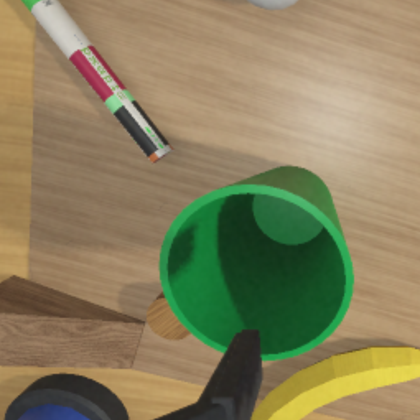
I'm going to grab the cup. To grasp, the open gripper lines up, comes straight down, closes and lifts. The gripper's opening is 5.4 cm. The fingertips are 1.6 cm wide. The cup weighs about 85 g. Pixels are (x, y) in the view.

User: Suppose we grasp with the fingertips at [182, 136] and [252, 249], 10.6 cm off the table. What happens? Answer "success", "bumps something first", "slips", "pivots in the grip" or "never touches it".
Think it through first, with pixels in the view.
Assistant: Way in: clear.
The fingers overlap it by 0.8 cm from their tips.
Width at the pads: 0.6 cm
Once gripped, the pads press on it about 5° from head-on.
Weight: about 85 g
Center of mass: [278, 234], 3.9 cm horizontally from the middle of where it's gripped
The pads can hold that.
Answer: success
